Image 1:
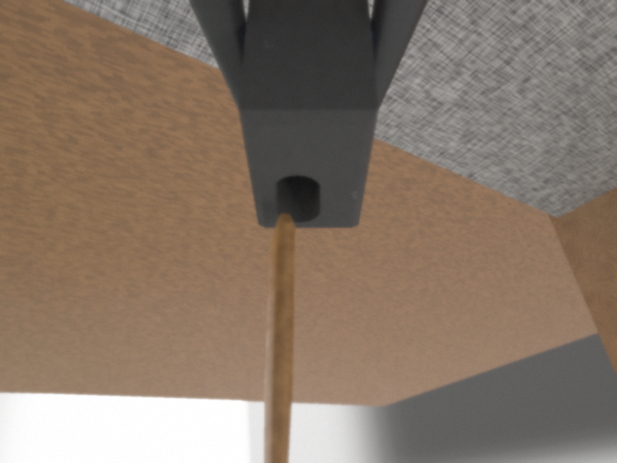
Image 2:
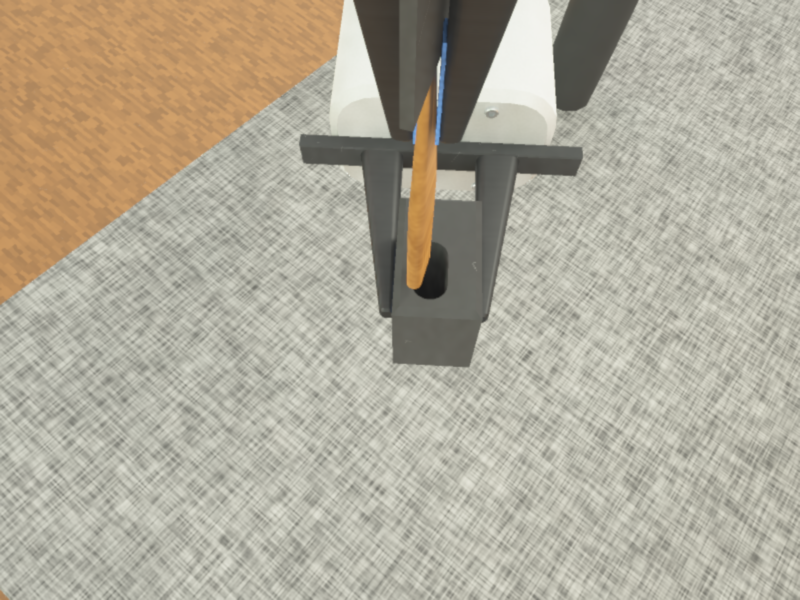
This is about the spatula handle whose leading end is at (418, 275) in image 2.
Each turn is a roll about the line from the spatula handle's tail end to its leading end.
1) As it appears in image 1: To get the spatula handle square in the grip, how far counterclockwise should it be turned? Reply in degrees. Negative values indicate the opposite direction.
13
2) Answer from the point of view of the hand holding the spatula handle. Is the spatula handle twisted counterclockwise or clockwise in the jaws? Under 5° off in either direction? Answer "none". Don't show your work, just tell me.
Clockwise
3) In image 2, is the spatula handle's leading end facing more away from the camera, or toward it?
Away
